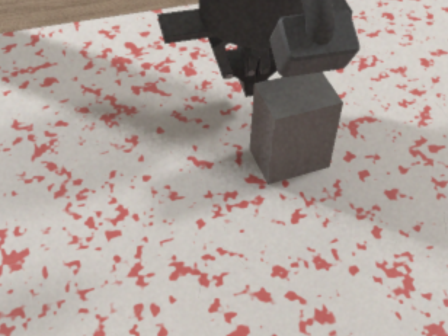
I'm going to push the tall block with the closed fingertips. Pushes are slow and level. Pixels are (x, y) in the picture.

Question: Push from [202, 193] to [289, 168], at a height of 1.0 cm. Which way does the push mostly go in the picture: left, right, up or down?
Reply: right

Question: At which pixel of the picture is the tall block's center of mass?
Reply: [293, 127]

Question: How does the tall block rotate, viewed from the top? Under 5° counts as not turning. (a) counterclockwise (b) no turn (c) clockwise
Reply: a
